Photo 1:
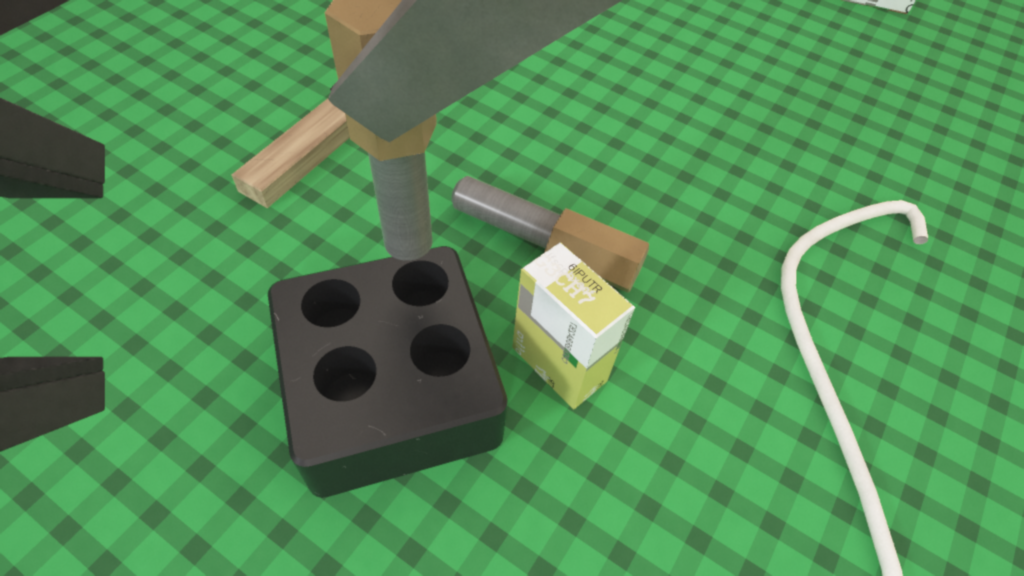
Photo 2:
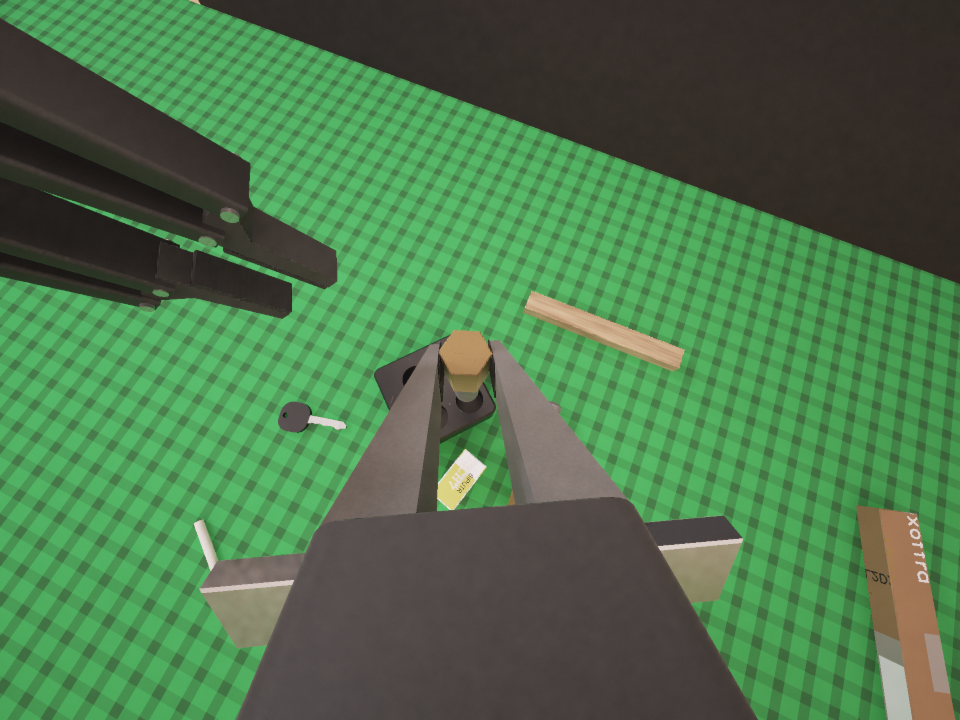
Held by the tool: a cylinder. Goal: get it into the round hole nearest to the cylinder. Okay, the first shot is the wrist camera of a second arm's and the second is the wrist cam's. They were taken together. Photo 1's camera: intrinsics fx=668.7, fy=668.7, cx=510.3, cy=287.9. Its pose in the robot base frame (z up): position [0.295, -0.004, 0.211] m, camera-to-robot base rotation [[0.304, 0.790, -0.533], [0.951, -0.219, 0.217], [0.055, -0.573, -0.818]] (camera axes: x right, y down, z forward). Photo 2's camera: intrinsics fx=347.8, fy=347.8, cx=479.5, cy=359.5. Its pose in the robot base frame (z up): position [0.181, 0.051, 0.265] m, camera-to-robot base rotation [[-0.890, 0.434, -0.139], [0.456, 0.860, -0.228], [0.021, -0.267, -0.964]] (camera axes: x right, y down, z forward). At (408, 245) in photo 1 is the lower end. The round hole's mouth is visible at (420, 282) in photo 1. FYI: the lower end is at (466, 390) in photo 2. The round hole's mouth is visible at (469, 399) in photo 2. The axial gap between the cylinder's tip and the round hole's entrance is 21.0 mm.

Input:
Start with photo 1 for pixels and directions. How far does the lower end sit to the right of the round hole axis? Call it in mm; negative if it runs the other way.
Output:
-2.4

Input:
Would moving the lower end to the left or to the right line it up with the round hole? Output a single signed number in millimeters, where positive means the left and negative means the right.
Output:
-2.4

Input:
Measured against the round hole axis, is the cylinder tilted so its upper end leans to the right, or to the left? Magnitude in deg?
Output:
1° left

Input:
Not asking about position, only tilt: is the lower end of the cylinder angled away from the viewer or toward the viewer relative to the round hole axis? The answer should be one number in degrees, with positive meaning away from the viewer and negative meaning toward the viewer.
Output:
-1

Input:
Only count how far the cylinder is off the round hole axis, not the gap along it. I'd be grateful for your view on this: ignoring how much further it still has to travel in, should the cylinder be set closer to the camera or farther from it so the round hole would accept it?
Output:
farther

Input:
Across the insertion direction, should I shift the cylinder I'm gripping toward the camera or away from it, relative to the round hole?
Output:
I should shift it away from the camera.
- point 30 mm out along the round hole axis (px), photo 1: (414, 224)
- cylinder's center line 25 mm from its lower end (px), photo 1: (401, 188)
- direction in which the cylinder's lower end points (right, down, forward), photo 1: [-0.04, 0.58, 0.81]
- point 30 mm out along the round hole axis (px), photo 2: (469, 391)
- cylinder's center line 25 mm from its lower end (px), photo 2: (466, 382)
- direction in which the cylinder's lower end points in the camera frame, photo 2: [-0.03, 0.28, 0.96]
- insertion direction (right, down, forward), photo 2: [-0.02, 0.27, 0.96]
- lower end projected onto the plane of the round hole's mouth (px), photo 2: (467, 396)
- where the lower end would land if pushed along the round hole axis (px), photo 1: (413, 285)

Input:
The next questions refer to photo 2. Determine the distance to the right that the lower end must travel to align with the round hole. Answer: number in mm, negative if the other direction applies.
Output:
1.5

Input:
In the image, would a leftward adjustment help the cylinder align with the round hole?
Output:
No
